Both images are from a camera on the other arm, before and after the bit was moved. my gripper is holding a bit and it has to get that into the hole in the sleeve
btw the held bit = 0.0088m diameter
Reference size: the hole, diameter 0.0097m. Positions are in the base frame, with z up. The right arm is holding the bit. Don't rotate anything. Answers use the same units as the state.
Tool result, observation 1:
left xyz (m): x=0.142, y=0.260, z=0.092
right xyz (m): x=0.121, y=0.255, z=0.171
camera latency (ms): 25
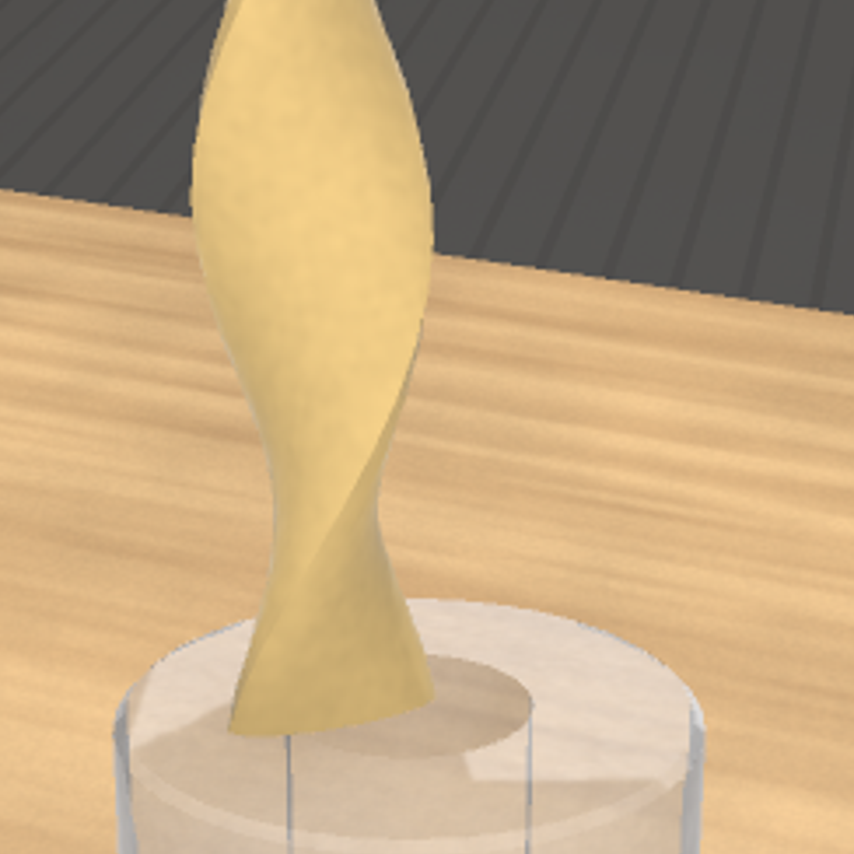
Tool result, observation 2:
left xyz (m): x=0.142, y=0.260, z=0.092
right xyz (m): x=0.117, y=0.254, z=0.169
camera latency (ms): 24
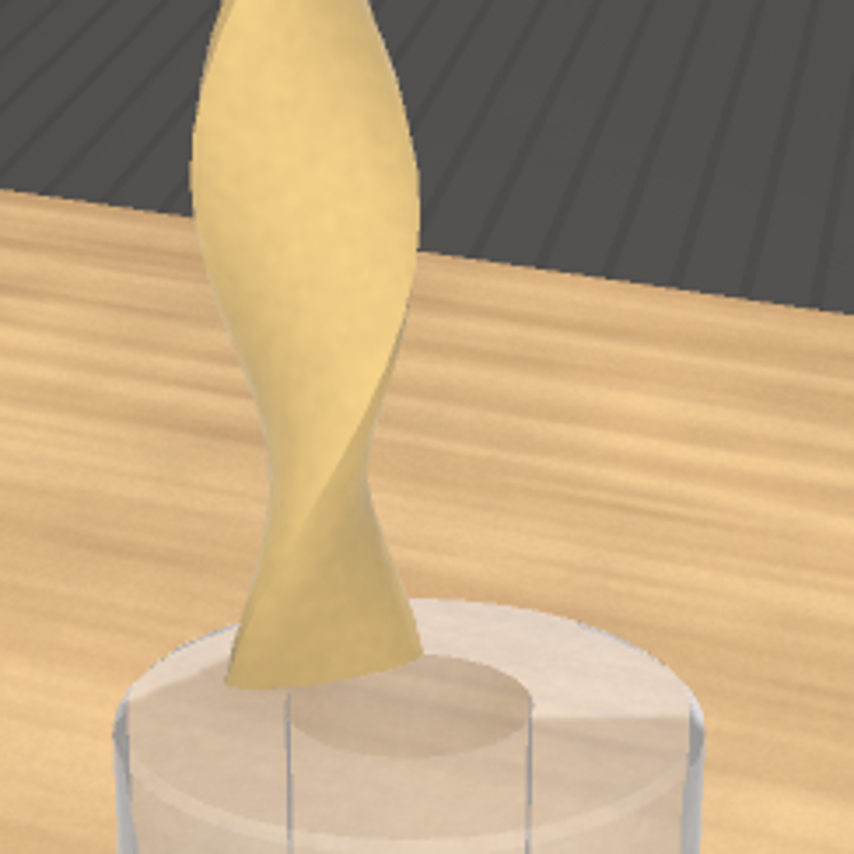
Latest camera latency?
24 ms

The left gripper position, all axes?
x=0.142, y=0.260, z=0.092

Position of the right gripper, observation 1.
x=0.121, y=0.255, z=0.171
